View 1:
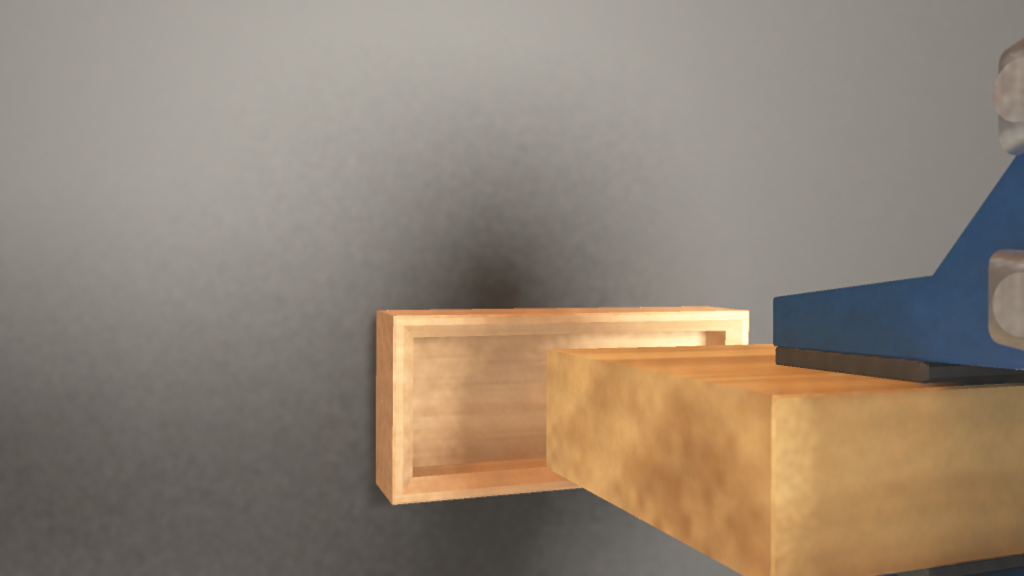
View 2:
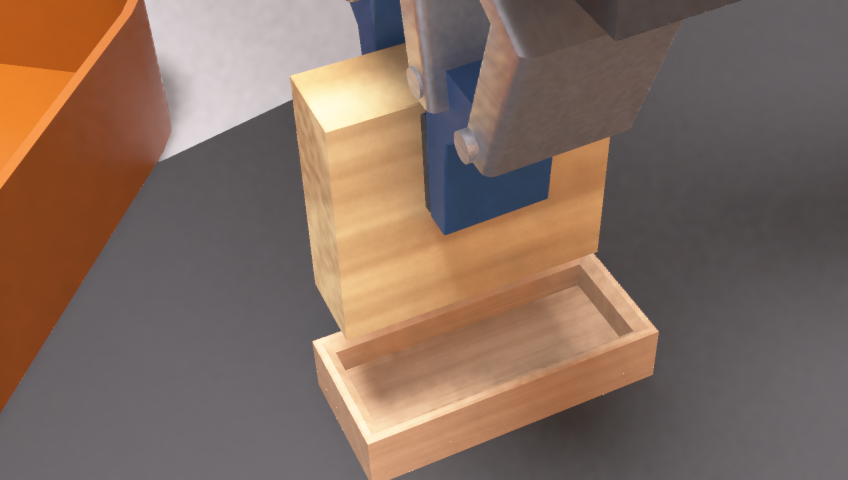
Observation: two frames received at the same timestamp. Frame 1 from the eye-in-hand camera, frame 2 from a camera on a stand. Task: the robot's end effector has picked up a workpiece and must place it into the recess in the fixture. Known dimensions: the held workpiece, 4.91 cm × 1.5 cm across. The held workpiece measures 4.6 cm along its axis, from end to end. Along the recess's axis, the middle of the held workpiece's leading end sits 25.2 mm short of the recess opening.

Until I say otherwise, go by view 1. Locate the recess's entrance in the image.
(584, 401)
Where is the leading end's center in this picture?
(712, 399)
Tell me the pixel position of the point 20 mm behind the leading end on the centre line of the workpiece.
(809, 422)
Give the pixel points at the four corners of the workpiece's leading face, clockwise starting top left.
(546, 349), (857, 341), (856, 443), (545, 467)
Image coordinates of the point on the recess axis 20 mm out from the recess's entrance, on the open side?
(644, 424)
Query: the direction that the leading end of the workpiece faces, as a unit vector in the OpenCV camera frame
[-0.34, -0.01, 0.94]
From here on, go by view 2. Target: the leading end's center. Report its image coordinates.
(457, 268)
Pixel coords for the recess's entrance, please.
(485, 335)
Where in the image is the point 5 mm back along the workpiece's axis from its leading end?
(457, 248)
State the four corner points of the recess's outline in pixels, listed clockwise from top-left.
(334, 345), (579, 257), (634, 324), (377, 423)
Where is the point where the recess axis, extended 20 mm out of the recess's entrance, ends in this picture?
(484, 262)
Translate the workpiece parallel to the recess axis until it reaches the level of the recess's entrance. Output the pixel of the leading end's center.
(459, 361)
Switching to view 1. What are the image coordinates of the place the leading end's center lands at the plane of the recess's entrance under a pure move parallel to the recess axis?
(626, 375)
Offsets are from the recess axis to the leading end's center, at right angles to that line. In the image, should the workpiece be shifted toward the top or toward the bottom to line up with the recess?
Toward the bottom
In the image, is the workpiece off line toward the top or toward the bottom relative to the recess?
Toward the top
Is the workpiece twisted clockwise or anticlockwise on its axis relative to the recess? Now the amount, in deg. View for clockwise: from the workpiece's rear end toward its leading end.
0.2° clockwise
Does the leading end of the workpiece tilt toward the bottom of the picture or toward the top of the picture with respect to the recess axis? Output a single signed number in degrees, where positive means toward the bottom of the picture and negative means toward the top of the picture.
1.5
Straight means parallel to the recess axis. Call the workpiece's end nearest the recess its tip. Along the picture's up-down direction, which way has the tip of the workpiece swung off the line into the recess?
Downward
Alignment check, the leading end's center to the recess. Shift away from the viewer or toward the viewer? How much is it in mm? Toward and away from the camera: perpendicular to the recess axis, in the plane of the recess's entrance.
5.8 mm toward
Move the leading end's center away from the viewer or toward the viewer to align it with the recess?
toward
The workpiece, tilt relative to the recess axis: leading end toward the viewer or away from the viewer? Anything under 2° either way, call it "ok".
ok
